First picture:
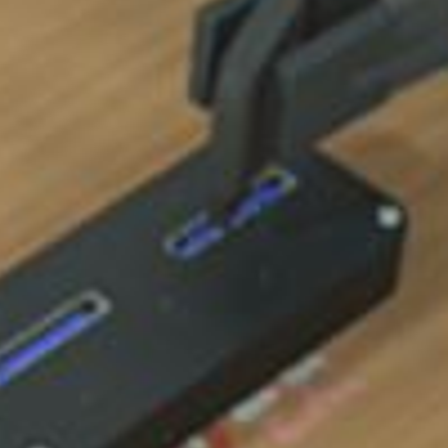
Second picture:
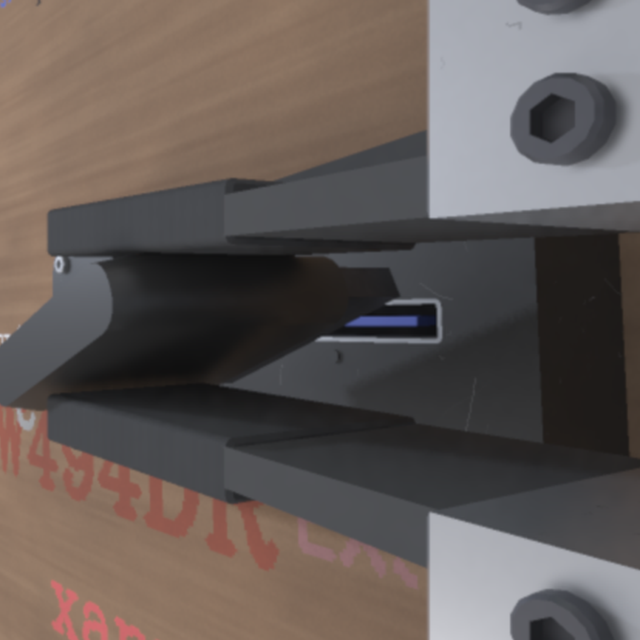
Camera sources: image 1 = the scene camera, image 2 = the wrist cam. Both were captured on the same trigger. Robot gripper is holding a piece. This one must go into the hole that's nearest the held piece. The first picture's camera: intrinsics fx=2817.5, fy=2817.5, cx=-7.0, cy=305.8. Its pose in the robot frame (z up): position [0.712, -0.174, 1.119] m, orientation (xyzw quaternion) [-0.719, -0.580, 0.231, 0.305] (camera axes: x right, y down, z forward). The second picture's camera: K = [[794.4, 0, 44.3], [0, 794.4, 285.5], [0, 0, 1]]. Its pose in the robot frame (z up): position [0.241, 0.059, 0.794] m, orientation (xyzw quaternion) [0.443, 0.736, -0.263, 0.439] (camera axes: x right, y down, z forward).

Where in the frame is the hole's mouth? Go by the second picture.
(333, 321)
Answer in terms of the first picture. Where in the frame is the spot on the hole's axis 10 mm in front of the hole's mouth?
(234, 179)
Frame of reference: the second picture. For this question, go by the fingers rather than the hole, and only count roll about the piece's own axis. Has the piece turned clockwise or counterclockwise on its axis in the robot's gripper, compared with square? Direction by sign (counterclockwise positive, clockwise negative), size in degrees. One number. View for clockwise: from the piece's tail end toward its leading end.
25
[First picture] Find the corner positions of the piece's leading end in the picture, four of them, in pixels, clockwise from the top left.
(263, 132), (281, 137), (225, 233), (207, 227)
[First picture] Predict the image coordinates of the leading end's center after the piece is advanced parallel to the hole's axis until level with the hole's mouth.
(241, 211)
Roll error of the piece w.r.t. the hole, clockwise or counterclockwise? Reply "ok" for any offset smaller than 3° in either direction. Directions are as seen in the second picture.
Counterclockwise
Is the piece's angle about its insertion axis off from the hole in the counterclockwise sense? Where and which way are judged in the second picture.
Yes.
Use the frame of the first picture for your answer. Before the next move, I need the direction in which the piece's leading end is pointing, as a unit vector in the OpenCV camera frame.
[-0.02, 0.71, 0.71]
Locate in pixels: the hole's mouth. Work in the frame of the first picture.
(230, 212)
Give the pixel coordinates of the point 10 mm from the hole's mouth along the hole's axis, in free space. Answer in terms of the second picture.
(285, 323)
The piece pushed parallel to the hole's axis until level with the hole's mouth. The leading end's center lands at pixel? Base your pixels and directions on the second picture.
(345, 330)
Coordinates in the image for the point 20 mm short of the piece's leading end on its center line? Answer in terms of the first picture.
(253, 112)
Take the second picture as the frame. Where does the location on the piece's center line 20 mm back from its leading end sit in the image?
(193, 336)
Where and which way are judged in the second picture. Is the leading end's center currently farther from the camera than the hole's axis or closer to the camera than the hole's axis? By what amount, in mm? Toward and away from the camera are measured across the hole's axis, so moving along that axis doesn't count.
2.2 mm closer
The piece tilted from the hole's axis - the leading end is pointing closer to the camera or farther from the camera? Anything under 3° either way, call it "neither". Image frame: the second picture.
neither
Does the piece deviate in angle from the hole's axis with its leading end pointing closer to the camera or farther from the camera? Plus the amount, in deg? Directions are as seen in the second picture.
0°
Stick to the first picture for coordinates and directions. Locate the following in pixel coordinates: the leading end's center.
(245, 181)
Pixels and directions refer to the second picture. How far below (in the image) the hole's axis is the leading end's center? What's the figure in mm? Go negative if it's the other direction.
1.3
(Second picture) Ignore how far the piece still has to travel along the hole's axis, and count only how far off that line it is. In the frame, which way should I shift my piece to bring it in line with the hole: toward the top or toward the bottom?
top
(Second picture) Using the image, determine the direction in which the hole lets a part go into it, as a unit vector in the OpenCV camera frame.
[0.88, 0.00, 0.48]
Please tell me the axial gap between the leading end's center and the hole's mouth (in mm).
8.7
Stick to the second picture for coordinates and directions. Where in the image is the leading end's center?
(303, 331)
